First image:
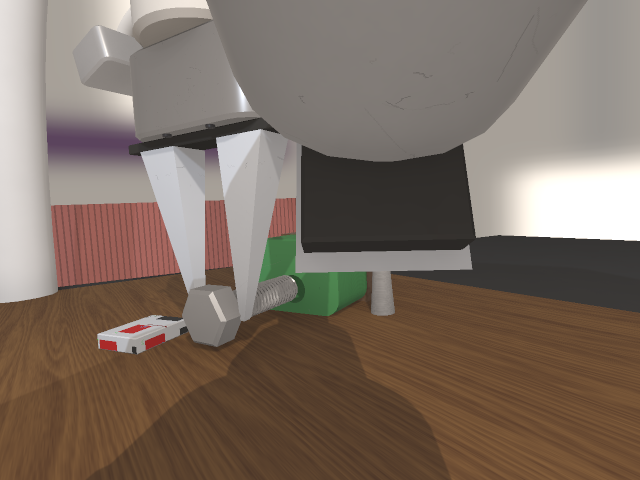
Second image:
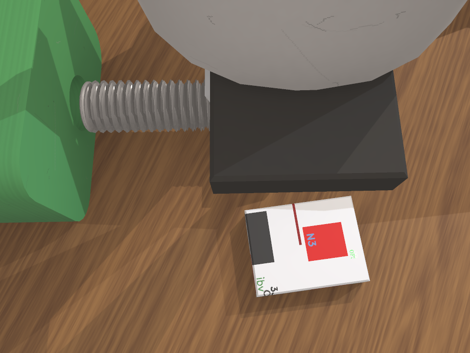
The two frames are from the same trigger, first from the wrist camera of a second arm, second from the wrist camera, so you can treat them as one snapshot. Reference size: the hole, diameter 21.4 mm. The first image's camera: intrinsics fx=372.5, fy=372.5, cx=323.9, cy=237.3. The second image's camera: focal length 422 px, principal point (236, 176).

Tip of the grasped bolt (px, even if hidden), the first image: (287, 287)
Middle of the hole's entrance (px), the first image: (293, 289)
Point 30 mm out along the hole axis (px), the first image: (267, 298)
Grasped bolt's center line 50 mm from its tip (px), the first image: (240, 304)
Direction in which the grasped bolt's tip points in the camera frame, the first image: [0.51, -0.09, 0.86]
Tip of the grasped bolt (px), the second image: (88, 107)
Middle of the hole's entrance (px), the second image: (80, 103)
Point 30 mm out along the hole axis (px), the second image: (157, 101)
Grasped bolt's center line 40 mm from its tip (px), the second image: (192, 105)
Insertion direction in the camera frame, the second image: [-1.00, 0.02, 0.02]
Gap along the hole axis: 3.8 mm
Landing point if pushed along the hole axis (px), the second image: (78, 107)
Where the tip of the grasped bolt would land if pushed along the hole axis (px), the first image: (290, 286)
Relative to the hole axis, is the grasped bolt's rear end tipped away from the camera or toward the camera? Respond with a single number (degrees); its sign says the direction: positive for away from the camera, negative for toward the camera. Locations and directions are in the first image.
0.7
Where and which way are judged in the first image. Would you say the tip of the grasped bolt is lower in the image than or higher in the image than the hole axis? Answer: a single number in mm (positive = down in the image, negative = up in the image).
-2.2
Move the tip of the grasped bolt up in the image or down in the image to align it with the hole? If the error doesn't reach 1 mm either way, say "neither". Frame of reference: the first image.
Down
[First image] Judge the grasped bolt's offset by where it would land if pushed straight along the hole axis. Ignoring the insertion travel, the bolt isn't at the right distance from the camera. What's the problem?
It's too far from the camera.
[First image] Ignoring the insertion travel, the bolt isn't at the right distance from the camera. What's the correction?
Bring it closer to the camera.
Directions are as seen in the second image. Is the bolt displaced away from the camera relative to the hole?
No
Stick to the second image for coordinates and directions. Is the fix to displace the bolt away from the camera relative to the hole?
Yes
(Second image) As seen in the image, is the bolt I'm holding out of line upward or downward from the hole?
downward
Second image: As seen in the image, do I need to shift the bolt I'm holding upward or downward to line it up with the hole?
upward
